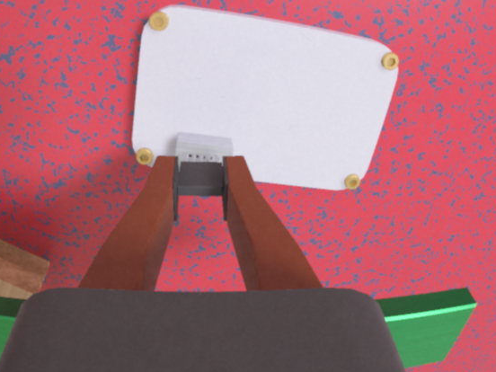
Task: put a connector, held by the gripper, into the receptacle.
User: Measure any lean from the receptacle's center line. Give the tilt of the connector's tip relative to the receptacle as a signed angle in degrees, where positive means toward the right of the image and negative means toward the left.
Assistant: +2.0°
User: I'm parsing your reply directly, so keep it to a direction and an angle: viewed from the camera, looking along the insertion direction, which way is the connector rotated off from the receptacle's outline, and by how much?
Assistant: counterclockwise 8.2°
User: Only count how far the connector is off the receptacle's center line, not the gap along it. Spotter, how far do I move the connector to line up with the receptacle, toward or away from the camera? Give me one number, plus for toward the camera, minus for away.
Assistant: -4.6 mm
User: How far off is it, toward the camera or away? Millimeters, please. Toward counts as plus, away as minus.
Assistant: +4.6 mm
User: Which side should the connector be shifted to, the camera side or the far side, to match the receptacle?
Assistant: The far side, 4.6 mm.
